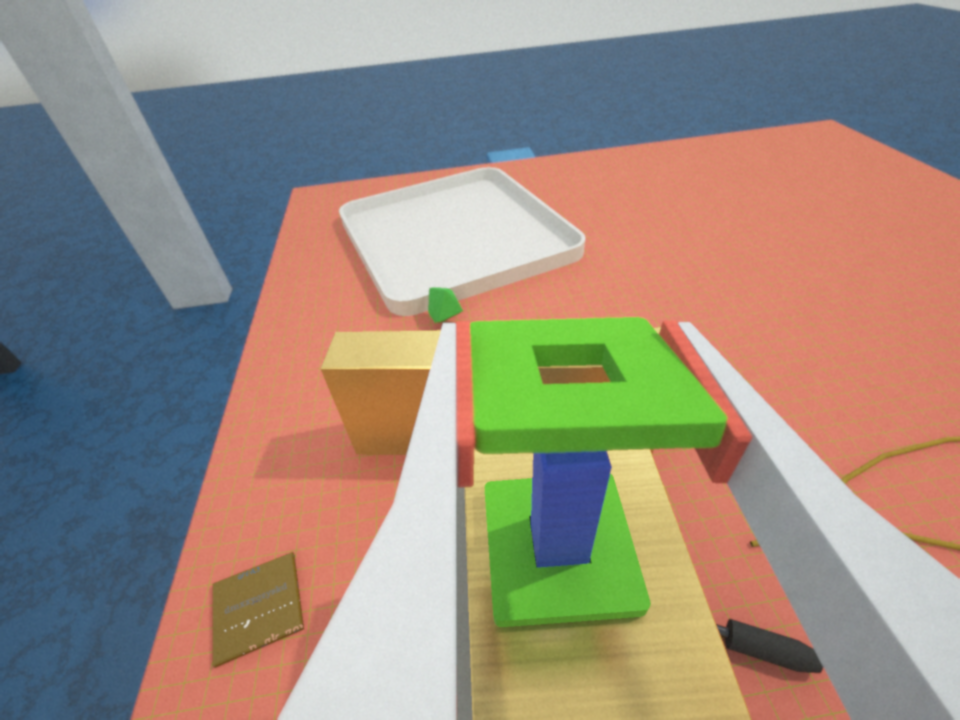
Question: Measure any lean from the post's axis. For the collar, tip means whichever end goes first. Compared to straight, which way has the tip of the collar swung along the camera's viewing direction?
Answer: Toward the camera
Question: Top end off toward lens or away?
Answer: away
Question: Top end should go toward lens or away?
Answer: toward
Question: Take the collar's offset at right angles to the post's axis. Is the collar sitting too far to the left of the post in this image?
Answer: Yes
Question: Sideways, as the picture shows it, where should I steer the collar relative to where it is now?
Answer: Further right
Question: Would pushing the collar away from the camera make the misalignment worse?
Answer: Yes
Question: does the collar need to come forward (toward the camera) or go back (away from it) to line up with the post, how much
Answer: forward, 2.2 mm
